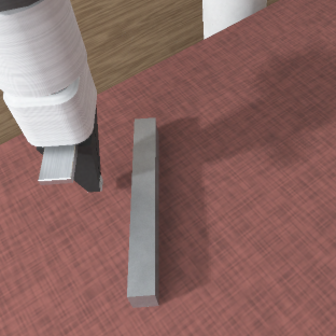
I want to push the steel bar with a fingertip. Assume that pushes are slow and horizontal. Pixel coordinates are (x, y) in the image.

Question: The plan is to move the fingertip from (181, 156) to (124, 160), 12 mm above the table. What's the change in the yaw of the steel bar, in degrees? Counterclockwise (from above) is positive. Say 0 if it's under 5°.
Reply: 23
